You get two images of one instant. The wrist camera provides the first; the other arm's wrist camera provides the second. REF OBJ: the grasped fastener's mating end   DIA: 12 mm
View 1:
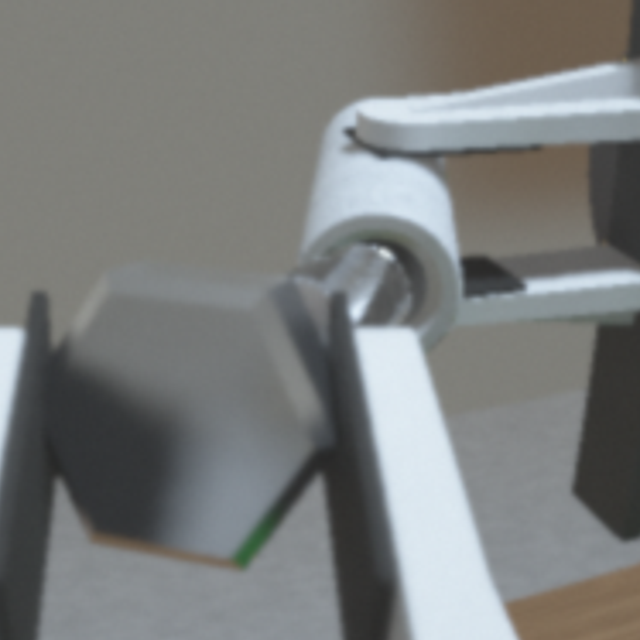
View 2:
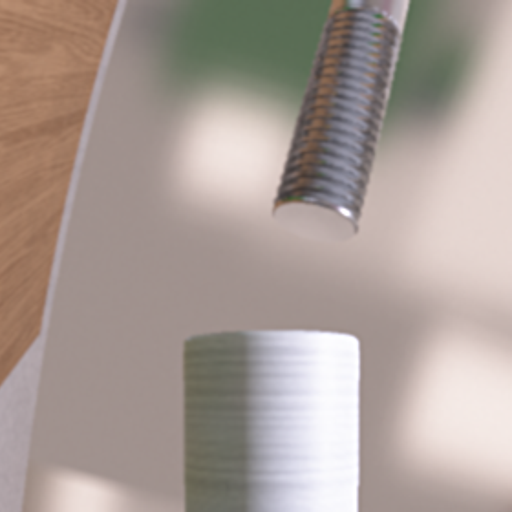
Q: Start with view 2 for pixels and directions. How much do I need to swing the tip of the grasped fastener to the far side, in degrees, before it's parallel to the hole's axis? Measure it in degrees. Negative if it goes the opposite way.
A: +11

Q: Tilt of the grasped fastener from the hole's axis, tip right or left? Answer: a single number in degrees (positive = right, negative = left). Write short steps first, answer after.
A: Tip at [314, 223]
30 mm back along its center line: [356, 55]
If it were straight, that would be at [310, 29]
The difference has a component of 47.8 px right
At about 6.88 px/mm, that's 47.8 / 6.88 = 6.9 mm
Its back end leans asin(6.9 / 30) = 13° that way, so its tip points left
Answer: -13

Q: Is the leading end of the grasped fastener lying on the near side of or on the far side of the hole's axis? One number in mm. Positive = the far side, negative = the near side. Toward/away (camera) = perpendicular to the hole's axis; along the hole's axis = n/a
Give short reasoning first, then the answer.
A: View 2: tip at [314, 223], hole at [270, 339]
View 1: tip at [361, 294], hole at [376, 291]
Let g be the gap along the axis, d the offset away from view 2's camera, and s the offset to the right in view 2
s ≈ 5.6 mm
In view 2 it looks 15.4 mm out along the axis: 1.0 g - 0.09 d = 15.4
In view 1 it looks -1.8 mm across the axis (right is positive): -1.0 d + 0.07 s = -1.8
Solving: g = 15.6 mm, d = 2.2 mm
Answer: +2.2

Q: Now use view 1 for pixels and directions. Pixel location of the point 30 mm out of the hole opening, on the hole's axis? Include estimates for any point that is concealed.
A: [372, 395]

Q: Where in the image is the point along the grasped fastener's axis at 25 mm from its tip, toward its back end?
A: [314, 327]

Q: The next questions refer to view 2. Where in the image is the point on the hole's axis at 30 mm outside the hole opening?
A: [270, 118]

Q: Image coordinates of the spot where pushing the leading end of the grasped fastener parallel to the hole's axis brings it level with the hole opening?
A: [314, 340]

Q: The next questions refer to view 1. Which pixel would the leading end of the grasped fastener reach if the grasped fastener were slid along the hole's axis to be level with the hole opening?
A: [364, 249]

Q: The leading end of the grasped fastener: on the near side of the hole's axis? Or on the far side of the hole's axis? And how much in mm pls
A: near side, 5.7 mm

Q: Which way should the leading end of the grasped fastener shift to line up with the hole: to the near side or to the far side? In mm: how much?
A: far side, 5.7 mm
